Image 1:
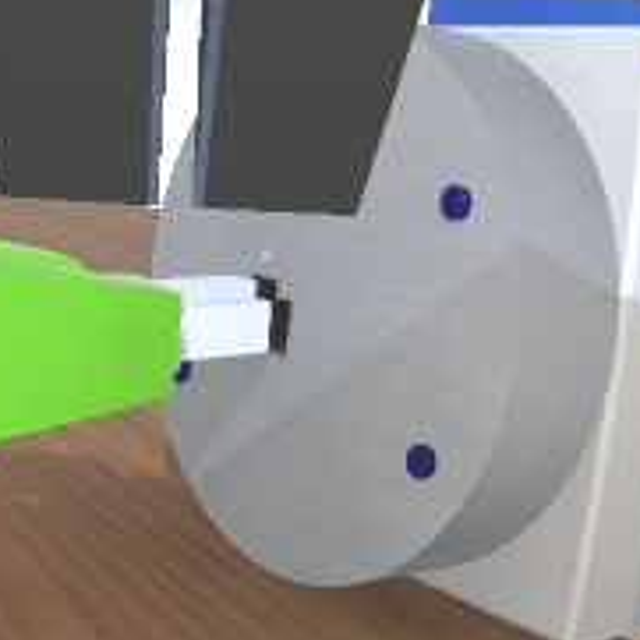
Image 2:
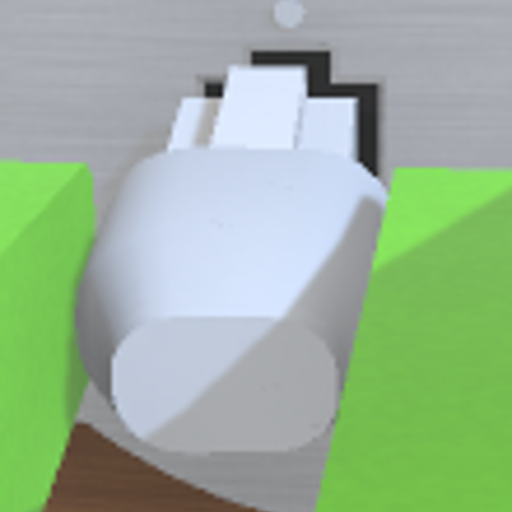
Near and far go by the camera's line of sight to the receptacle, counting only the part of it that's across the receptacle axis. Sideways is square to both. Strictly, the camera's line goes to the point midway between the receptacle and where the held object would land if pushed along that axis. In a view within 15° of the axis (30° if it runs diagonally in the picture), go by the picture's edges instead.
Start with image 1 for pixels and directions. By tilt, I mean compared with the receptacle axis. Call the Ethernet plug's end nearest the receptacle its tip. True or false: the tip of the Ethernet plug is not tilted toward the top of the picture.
False
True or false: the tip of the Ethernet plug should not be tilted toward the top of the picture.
True
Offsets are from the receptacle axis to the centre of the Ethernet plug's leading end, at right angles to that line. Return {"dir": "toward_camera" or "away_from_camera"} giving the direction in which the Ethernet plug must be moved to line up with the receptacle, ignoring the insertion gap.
{"dir": "toward_camera"}
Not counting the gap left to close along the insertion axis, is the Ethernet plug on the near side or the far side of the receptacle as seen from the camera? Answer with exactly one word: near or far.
far
